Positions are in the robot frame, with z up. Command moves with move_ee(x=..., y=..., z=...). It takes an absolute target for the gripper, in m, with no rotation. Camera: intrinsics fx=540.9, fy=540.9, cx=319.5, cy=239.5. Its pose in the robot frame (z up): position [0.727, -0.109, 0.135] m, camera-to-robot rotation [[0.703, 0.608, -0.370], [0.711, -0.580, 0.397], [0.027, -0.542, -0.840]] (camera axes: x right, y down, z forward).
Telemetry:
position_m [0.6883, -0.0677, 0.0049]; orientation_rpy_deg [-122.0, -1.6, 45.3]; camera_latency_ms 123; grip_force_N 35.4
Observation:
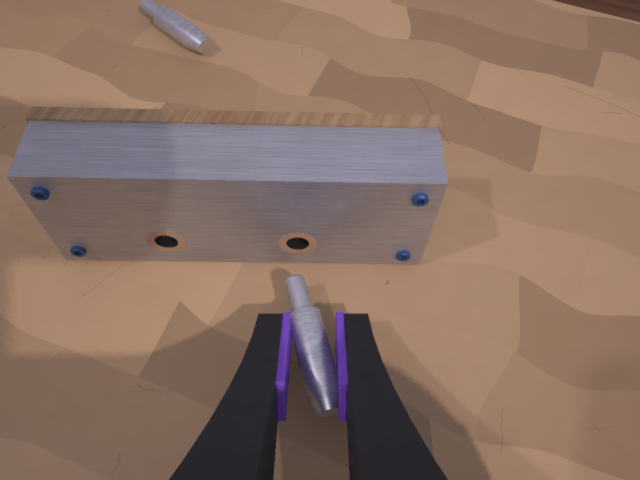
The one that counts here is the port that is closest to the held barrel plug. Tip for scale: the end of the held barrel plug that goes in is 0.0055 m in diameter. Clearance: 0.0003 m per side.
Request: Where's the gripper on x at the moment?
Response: 0.6883 m
